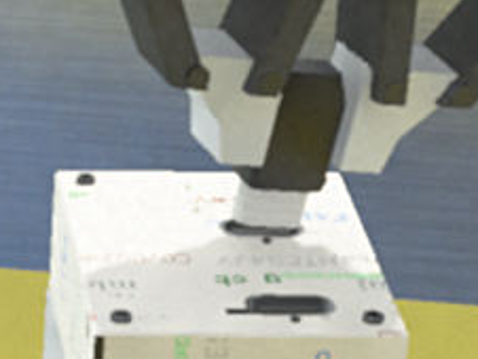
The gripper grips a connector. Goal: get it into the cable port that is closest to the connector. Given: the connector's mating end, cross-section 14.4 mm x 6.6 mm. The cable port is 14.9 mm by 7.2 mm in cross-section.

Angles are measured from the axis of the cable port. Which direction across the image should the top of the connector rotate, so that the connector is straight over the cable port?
Left
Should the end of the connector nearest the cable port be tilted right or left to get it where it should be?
right
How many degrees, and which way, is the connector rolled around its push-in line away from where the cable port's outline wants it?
16° counterclockwise.
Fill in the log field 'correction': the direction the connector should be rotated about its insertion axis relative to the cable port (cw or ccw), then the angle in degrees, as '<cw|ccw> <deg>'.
cw 16
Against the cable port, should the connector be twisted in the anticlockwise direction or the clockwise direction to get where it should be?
clockwise
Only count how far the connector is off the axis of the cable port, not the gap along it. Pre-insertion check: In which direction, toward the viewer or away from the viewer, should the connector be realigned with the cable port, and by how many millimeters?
Away from the viewer, 2.4 mm
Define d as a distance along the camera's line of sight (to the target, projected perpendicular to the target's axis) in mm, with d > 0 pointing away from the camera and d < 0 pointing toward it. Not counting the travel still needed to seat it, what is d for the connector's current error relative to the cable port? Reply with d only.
-2.4
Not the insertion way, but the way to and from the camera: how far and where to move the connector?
2.4 mm farther from the camera
